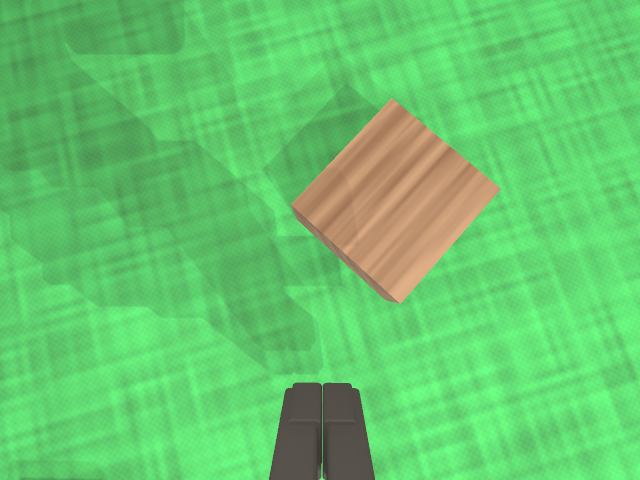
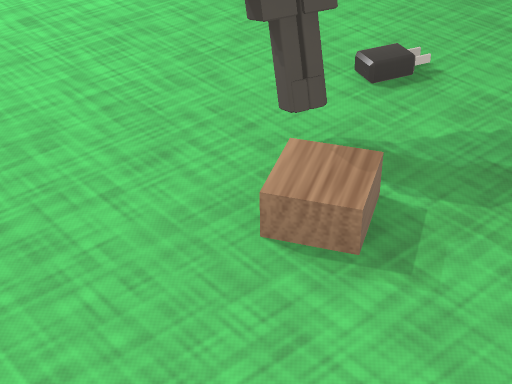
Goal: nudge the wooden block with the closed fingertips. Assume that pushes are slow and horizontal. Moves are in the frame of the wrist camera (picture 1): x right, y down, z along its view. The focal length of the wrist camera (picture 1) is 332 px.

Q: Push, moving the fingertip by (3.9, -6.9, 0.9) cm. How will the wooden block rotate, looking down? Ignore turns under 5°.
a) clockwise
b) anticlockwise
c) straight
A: b
